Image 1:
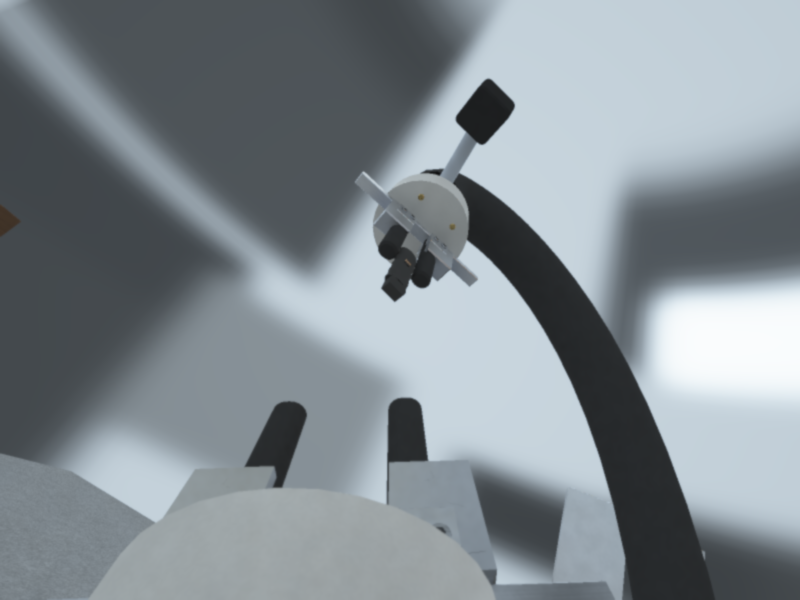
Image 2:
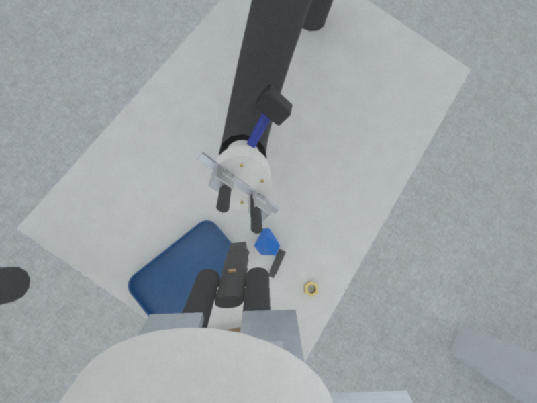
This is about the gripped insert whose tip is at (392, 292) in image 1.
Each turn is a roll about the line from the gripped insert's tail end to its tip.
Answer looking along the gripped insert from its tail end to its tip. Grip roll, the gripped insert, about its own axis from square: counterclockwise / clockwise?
counterclockwise
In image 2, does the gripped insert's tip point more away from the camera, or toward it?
away
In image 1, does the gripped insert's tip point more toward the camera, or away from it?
toward
